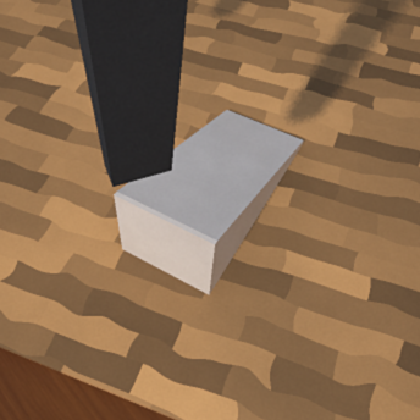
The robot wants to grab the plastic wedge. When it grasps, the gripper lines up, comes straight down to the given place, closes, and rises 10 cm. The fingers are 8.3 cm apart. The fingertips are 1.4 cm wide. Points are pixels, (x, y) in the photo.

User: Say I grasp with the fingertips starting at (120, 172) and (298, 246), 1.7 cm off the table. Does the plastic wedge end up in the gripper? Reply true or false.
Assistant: true
